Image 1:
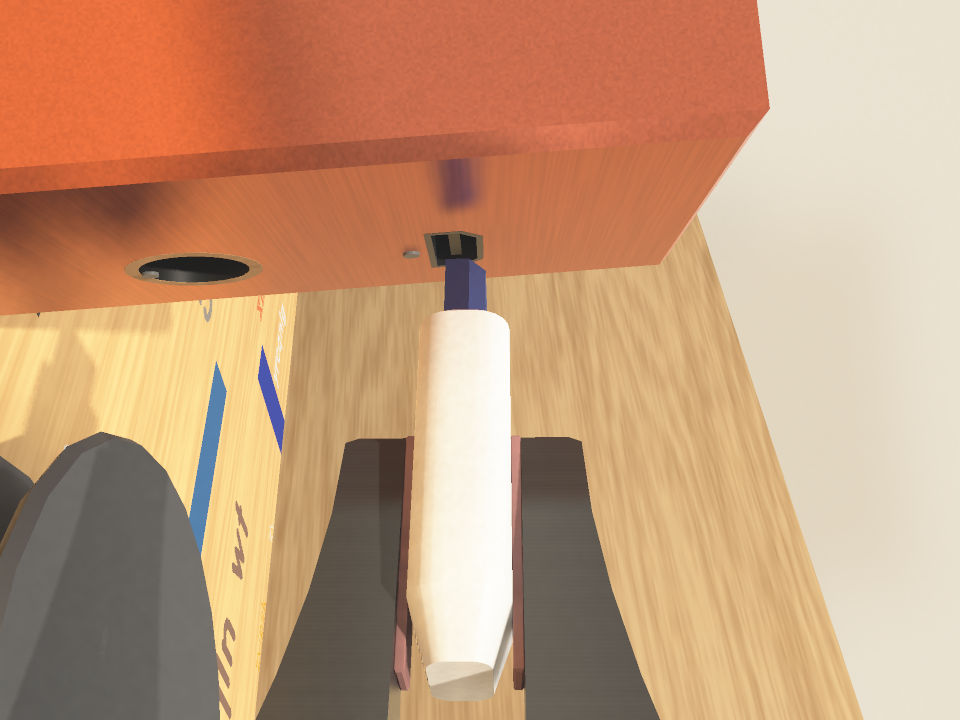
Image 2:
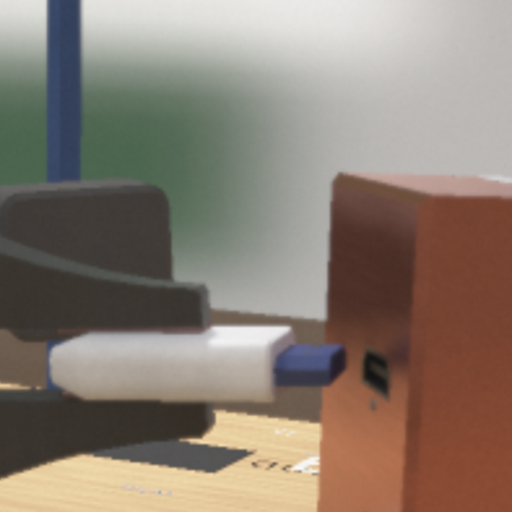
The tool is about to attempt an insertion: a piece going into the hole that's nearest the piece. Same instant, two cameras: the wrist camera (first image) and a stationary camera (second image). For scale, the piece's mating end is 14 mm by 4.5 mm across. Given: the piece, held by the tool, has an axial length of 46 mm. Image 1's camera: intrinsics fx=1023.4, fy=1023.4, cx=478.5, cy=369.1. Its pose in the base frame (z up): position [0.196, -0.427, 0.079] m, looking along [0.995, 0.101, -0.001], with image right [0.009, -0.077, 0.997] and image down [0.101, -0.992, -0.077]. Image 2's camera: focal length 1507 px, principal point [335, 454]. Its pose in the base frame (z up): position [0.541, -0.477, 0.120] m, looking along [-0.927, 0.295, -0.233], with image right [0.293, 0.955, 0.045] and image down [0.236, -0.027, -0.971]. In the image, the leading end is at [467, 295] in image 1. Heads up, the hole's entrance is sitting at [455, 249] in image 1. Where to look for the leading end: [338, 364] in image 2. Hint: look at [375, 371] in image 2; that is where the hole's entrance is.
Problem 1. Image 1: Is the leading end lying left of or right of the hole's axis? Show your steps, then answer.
Leading end at [467, 295], hole at [455, 249]
Gap along the axis ≈ 5.9 mm
Pushed straight in, it lands at [464, 247]
Its miss has a component of 8.7 px right
Scale that way ≈ 8.32 px/mm
Offset = 8.7 / 8.32 = 1.0 mm
So: Right
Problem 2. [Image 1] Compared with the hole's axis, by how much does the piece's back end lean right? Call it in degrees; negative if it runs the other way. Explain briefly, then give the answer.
Leading end at [467, 295]
30 mm back along its center line: [463, 525]
If it were straight, that would be at [487, 550]
The difference has a component of 20.9 px left
At about 9.19 px/mm, that's 20.9 / 9.19 = 2.3 mm
Its back end leans asin(2.3 / 30) = 4° that way, so its leading end points right
So: -4
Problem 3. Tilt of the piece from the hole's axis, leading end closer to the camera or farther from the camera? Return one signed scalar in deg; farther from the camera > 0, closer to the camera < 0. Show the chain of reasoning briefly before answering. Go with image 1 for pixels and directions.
If it were straight, the piece would be seen about 78° from end-on
It's seen about 52° from end-on
Its back end leans 78 - 52 = 26° closer to the camera, so its leading end points farther from the camera
So: 26
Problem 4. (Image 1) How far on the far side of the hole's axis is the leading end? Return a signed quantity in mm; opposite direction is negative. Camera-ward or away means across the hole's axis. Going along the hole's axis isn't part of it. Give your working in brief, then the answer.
Image 1: leading end at [467, 295], hole at [455, 249]
Image 2: leading end at [338, 364], hole at [375, 371]
Let g be the gap along the axis, d the offset away from image 1's camera, and s the offset to the right in image 1
s ≈ 1.0 mm
In image 1 it looks 5.5 mm out along the axis: 0.97 g + 0.25 d = 5.5
In image 2 it looks 5.9 mm out along the axis: 0.96 g - 0.28 d - 0.06 s = 5.9
Solving: g = 5.9 mm, d = -1.0 mm
So: -1.0
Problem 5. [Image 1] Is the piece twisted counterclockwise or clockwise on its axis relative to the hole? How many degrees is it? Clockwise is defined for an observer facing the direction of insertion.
0 degrees
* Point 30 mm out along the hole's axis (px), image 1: [474, 499]
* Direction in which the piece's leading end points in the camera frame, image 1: [0.01, -0.83, 0.56]
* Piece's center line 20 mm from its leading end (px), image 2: [217, 363]
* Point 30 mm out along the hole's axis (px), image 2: [189, 372]
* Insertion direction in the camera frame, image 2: [0.96, -0.02, 0.26]
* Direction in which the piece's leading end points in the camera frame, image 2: [0.98, 0.02, -0.20]
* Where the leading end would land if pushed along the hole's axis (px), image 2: [374, 363]
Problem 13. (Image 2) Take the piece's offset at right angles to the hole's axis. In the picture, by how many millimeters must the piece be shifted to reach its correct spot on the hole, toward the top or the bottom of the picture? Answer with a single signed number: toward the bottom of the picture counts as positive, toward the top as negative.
+1.2 mm
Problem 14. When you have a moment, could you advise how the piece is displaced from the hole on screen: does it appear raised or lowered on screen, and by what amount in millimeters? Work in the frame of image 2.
Raised, 1.2 mm
